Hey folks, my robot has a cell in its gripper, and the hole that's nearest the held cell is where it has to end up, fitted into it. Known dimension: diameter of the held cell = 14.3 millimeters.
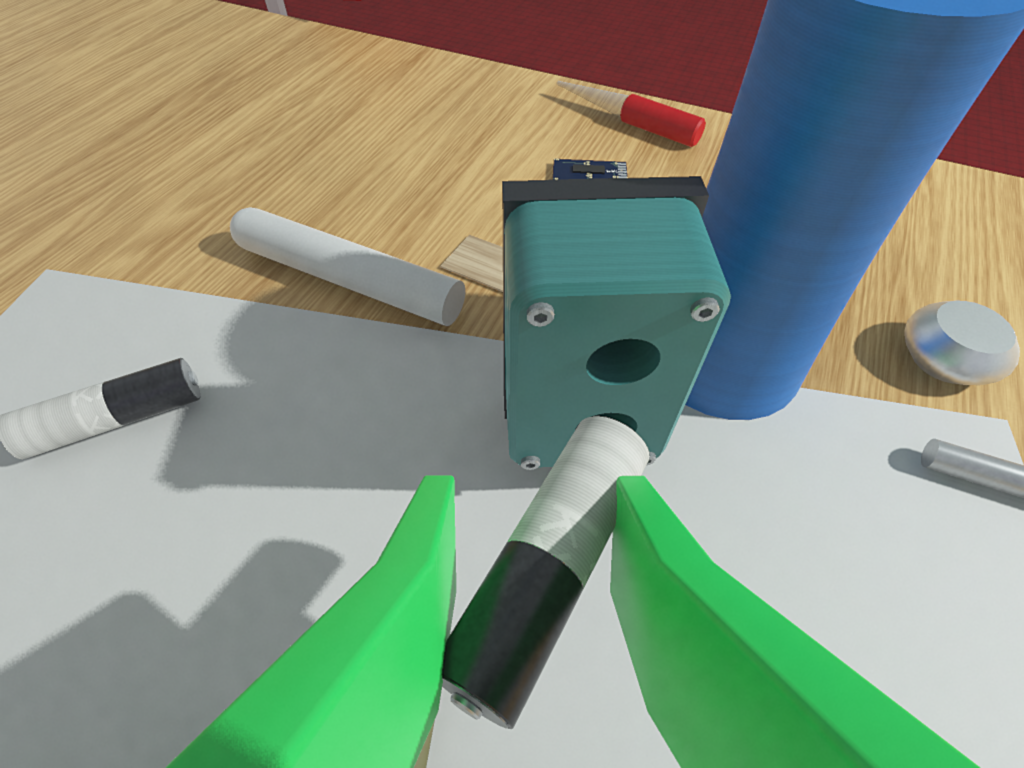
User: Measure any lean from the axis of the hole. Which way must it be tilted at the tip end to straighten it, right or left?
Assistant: left
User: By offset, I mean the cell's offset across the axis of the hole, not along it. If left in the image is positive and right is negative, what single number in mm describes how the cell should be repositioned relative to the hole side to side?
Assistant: -4.7 mm
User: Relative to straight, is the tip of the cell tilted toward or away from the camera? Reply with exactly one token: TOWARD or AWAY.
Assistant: AWAY
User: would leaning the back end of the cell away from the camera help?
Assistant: yes
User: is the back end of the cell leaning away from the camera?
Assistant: no
